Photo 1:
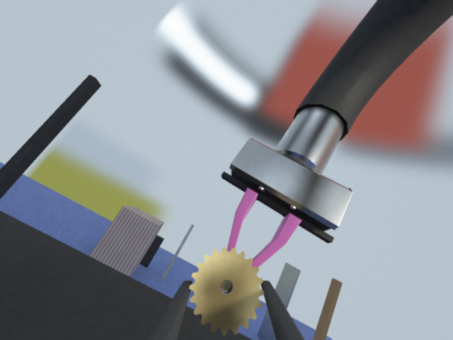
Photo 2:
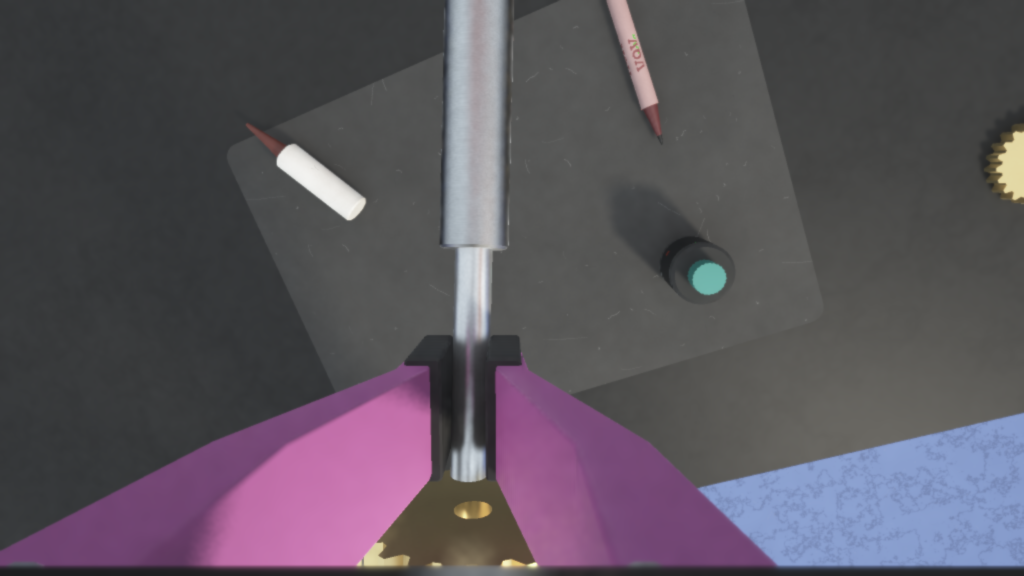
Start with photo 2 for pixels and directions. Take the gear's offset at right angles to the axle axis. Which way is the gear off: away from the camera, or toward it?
away
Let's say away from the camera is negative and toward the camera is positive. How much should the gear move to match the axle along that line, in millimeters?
+1.1 mm
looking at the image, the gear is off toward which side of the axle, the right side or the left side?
the right side
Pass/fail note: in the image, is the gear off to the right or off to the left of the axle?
Off to the right
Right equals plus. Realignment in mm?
-1.2 mm
